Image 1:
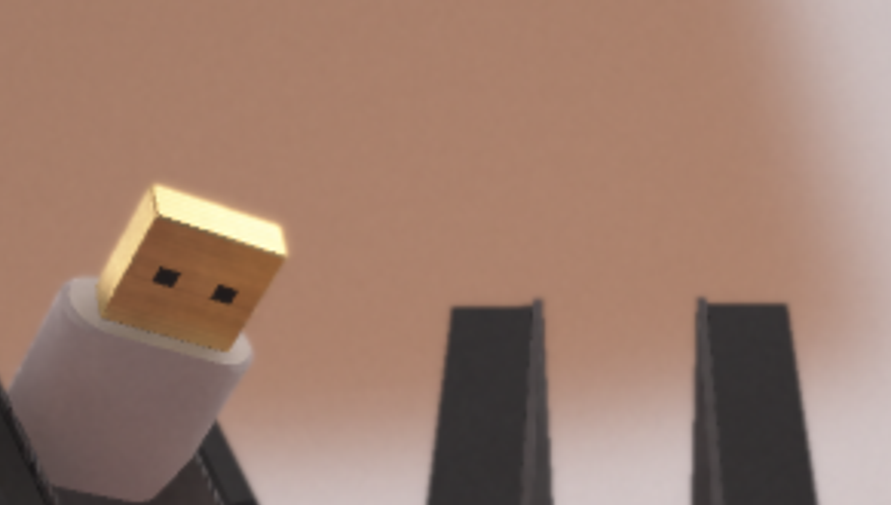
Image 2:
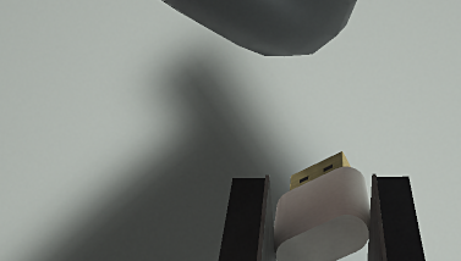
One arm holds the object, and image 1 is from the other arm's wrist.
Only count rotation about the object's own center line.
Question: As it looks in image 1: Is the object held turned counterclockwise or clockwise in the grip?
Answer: clockwise

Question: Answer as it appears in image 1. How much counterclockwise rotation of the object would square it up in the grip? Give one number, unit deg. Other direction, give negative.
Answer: 27
